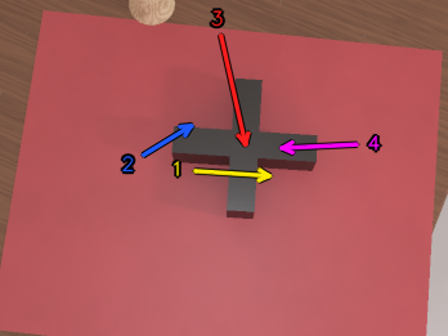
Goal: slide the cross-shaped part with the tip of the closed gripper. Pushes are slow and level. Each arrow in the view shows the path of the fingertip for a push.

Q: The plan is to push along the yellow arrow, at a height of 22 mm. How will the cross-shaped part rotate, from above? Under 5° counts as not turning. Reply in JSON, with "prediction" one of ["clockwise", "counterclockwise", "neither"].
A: {"prediction": "counterclockwise"}
